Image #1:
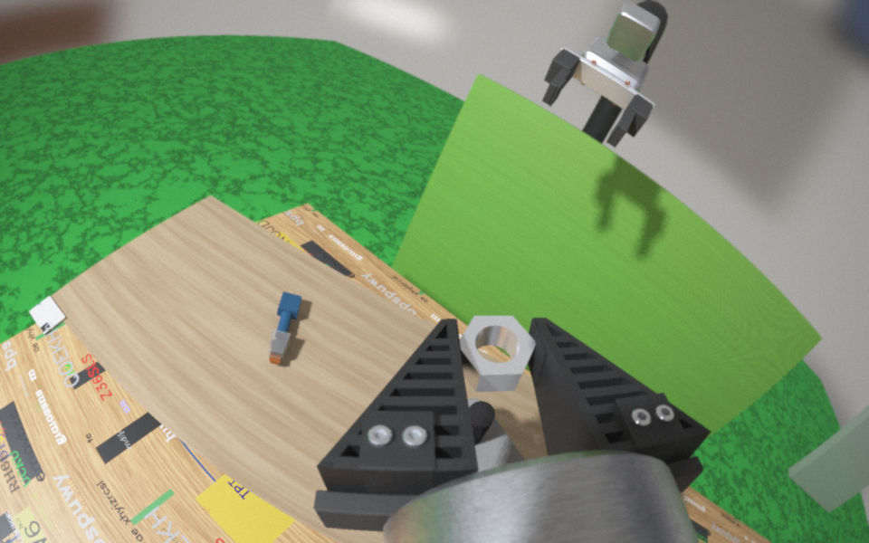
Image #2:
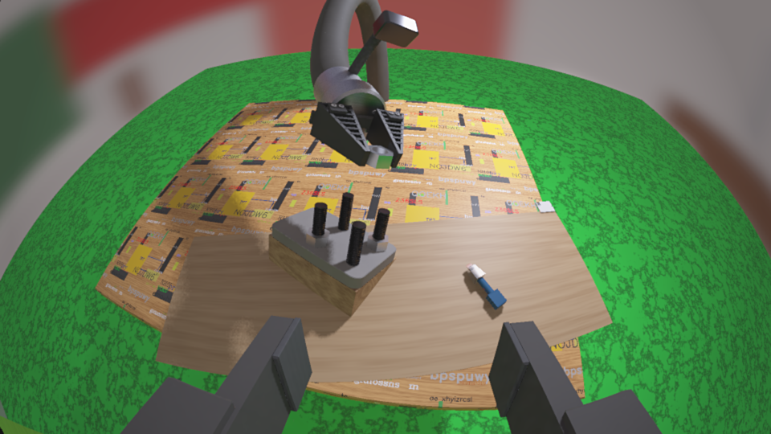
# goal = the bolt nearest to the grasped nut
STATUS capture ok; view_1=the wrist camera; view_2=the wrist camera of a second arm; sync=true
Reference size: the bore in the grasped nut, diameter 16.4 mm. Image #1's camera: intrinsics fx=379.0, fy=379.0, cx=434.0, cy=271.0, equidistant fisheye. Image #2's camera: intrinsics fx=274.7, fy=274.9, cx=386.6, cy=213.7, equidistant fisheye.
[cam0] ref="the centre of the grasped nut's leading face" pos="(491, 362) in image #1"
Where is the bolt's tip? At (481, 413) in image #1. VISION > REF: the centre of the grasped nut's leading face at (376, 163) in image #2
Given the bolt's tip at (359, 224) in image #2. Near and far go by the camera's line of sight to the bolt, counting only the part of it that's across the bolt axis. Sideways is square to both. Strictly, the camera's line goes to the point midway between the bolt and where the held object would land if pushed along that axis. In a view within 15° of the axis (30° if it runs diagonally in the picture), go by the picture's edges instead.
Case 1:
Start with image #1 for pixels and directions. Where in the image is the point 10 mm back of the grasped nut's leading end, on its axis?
(495, 348)
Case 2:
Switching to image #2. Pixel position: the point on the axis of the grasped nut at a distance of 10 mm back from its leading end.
(378, 153)
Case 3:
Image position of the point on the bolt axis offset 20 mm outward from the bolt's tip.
(362, 207)
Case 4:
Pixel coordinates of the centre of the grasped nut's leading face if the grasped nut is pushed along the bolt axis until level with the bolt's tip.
(364, 223)
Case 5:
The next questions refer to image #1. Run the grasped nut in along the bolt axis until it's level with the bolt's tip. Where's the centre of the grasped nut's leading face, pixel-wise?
(471, 413)
